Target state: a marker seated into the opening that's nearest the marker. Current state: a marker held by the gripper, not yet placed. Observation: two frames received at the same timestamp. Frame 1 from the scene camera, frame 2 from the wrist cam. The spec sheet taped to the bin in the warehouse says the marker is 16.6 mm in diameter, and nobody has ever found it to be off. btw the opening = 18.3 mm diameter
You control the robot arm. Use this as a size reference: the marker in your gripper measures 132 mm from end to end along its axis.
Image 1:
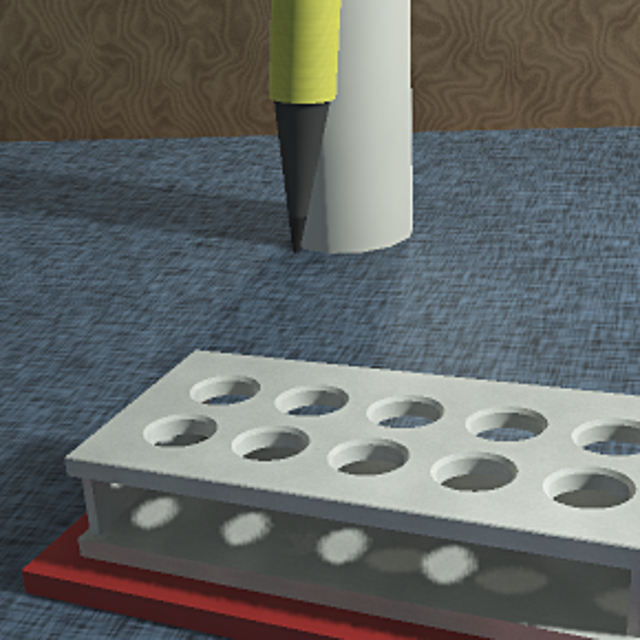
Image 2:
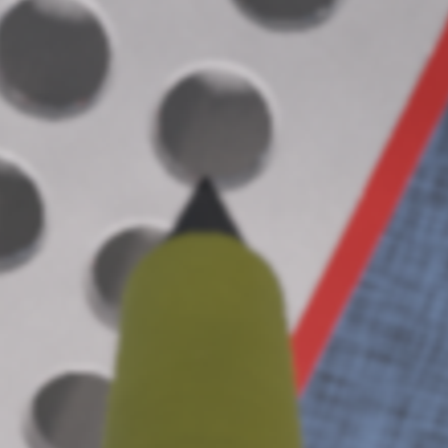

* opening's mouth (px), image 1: (311, 400)
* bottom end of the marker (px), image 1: (296, 252)
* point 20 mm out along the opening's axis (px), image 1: (307, 333)
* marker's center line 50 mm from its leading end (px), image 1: (303, 52)
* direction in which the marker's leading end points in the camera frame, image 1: [0.01, 0.88, 0.47]
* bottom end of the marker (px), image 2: (205, 182)
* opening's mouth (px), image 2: (214, 128)
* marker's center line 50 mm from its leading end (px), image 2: (203, 356)
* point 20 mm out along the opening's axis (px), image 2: (210, 155)
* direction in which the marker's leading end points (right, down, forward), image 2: [-0.05, -0.45, 0.89]
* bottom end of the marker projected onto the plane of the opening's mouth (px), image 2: (214, 117)
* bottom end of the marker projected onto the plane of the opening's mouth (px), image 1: (305, 400)
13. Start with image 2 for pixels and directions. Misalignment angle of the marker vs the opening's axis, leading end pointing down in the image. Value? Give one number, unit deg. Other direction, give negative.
-6
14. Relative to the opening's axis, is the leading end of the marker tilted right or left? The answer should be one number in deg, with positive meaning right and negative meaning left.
-1
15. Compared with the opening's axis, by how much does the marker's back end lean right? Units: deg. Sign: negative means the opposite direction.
+1
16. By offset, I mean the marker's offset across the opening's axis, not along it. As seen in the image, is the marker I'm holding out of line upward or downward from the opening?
upward
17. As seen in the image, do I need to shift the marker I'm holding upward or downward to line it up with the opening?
downward
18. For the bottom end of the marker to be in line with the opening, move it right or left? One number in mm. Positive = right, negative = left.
0.0
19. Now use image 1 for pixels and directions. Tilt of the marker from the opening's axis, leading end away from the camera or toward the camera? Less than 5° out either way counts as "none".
none
